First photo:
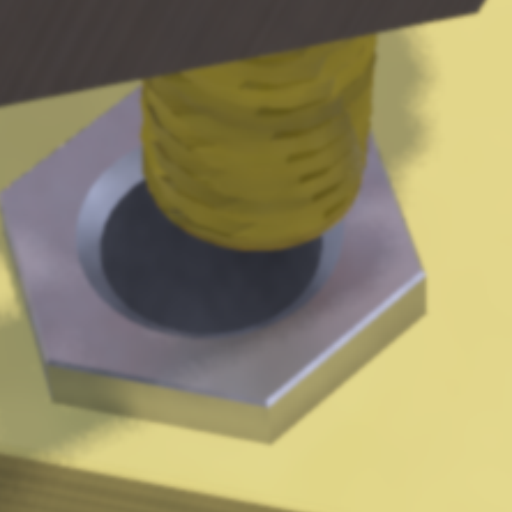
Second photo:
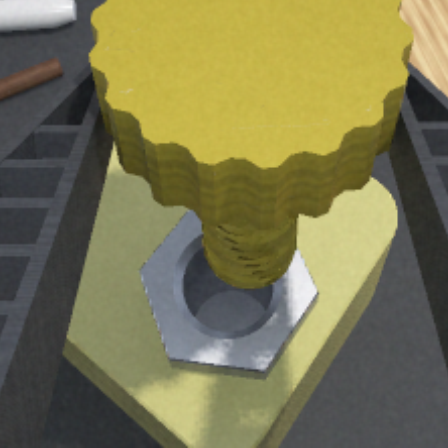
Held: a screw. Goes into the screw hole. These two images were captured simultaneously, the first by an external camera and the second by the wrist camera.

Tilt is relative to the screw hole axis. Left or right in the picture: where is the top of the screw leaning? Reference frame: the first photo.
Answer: Right
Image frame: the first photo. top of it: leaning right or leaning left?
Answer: right
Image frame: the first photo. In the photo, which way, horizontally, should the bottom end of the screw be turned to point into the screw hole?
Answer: Right
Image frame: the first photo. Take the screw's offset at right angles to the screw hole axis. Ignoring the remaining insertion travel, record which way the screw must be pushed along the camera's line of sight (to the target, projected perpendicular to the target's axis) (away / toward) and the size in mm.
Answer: Away, 3.8 mm
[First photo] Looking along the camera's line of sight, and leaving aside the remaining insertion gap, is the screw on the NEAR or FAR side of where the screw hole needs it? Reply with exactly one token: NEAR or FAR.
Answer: NEAR
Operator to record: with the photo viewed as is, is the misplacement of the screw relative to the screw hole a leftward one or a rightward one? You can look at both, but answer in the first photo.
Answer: Rightward
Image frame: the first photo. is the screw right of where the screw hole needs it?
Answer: yes
